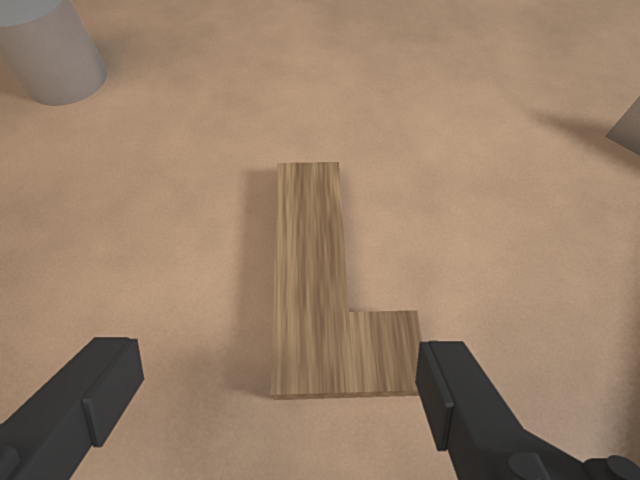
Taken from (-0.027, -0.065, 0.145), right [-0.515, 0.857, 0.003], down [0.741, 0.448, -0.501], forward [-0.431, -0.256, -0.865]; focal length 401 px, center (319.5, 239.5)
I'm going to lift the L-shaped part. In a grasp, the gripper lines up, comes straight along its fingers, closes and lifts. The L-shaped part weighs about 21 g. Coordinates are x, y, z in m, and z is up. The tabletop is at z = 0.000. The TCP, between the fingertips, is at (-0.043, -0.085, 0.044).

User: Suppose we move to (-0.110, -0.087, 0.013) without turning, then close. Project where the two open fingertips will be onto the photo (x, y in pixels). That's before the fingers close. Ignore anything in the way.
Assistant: (290, 225) and (466, 226)

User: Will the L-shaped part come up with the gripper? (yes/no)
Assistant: no

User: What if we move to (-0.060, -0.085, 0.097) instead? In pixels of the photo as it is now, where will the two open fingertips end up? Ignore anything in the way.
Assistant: (90, 173) and (538, 177)

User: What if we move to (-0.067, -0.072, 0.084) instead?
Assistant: (207, 225) and (589, 229)

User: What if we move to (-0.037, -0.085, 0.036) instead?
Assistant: (139, 385) and (401, 388)

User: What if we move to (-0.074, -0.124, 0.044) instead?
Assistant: (118, 205) and (340, 207)
